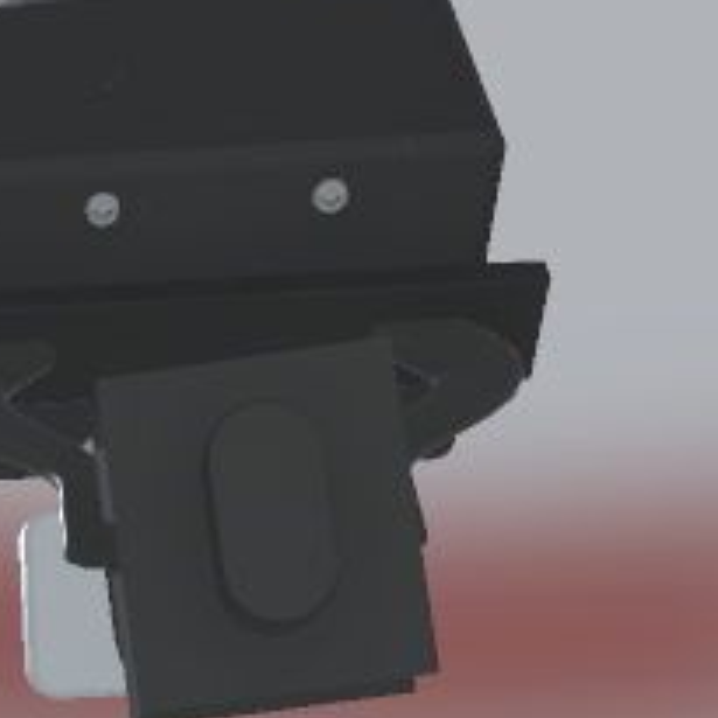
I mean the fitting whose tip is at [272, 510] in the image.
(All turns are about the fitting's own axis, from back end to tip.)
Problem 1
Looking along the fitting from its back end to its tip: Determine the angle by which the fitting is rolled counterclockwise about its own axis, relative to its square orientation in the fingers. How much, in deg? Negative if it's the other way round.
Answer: -6

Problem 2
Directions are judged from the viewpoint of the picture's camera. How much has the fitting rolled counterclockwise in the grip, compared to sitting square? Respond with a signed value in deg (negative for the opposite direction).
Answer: 6

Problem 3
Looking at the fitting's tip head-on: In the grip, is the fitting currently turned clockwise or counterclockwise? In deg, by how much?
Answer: Counterclockwise, 6°

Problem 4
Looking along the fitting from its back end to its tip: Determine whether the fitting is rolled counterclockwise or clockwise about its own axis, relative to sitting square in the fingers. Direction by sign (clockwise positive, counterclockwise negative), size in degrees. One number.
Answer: 6

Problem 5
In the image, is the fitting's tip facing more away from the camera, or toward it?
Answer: Toward
